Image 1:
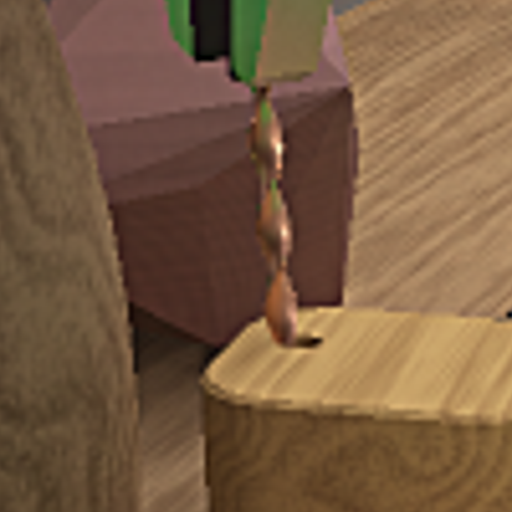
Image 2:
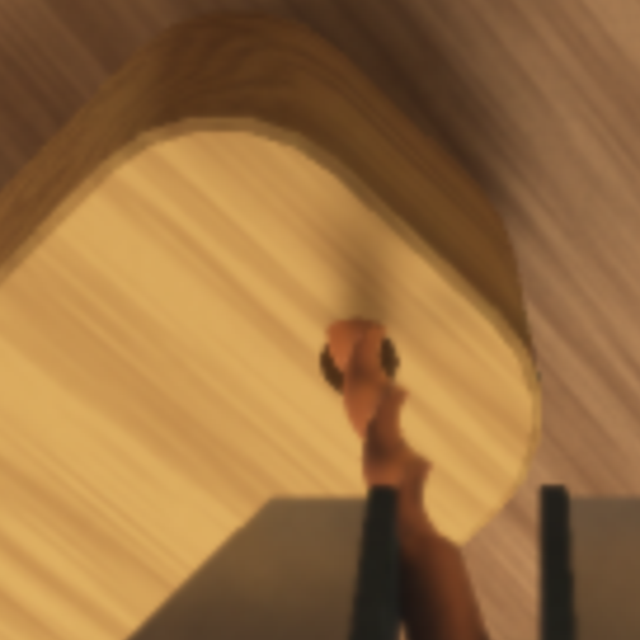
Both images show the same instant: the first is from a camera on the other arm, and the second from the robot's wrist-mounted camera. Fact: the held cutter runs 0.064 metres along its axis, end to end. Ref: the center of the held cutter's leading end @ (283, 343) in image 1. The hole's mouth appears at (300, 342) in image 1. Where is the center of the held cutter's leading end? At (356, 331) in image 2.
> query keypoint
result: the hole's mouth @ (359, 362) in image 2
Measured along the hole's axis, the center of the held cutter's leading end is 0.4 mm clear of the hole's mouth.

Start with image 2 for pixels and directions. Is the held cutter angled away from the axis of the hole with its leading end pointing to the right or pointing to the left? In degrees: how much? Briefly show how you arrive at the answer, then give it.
Leading end at (356, 331)
30 mm back along its center line: (413, 523)
If it were straight, that would be at (358, 527)
The difference has a component of 54.3 px to the right
At about 16.73 px/mm, that's 54.3 / 16.73 = 3.2 mm
Its rear end leans asin(3.2 / 30) = 6° that way, so its leading end points to the left
Final answer: 6° left
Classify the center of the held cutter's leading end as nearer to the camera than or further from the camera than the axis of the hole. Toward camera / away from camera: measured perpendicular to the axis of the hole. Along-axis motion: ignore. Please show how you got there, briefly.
Image 2: leading end at (356, 331), hole at (359, 362)
Image 1: leading end at (283, 343), hole at (300, 342)
Let g be the gap along the axis, d the offset away from image 2's camera, and s the offset to the right in image 2
s ≈ -0.2 mm
In image 2 it looks -2.2 mm out along the axis: 0.4 g + 0.92 d = -2.2
In image 1 it looks -0.1 mm out along the axis: 0.95 g + 0.15 d + 0.28 s = -0.1
Solving: g = 0.4 mm, d = -2.5 mm
Final answer: nearer
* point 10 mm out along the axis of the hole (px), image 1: (298, 269)
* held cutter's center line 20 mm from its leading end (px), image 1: (270, 192)
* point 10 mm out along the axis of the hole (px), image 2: (360, 421)
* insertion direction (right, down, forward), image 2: [-0.06, -0.48, 0.87]
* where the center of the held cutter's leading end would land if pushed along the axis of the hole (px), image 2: (356, 329)
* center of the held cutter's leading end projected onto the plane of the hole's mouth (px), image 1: (283, 346)
